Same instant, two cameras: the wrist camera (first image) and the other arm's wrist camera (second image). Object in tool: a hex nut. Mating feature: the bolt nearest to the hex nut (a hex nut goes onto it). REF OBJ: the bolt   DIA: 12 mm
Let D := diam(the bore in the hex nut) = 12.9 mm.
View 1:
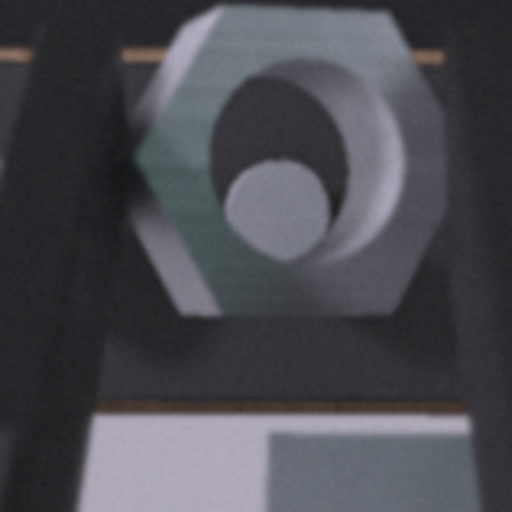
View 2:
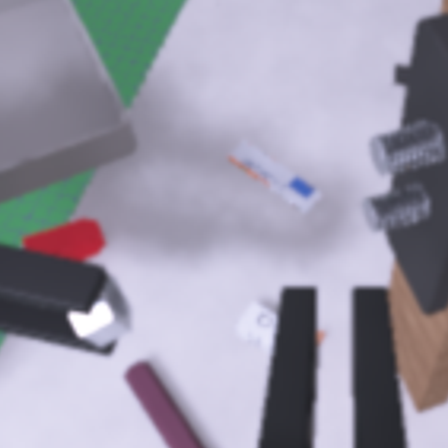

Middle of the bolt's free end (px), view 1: (277, 212)
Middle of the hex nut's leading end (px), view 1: (260, 169)
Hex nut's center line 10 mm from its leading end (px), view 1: (306, 159)
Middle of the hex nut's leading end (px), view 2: (114, 297)
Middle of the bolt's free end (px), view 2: (369, 216)
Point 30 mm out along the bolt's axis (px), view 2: (278, 244)
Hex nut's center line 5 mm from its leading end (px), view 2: (99, 304)
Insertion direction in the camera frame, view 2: [0.93, -0.29, 0.22]
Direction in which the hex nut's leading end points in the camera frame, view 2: [0.89, -0.45, -0.04]
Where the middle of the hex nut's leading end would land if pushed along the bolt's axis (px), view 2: (371, 218)
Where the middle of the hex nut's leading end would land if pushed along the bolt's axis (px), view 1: (270, 200)
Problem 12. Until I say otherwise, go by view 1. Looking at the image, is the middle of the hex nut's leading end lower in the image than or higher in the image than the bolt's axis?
Higher
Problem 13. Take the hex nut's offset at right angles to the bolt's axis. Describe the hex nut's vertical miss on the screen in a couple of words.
Too far up
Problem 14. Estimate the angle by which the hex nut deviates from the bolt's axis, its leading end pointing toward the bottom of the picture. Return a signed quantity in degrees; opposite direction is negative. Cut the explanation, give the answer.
1.1
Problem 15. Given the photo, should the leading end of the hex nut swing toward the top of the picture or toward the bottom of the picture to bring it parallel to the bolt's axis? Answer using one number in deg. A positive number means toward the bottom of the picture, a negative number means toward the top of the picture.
-1.1
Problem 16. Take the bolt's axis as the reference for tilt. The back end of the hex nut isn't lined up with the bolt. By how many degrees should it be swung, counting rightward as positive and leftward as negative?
-17.8°
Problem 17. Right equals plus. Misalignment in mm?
-1 mm
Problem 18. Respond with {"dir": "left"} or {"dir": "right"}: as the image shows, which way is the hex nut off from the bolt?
{"dir": "left"}
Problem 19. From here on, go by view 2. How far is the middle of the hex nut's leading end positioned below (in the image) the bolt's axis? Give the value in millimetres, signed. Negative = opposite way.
1
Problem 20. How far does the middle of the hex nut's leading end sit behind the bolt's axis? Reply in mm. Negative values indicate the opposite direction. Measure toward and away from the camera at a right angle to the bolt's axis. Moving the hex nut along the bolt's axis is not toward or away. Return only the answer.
-1
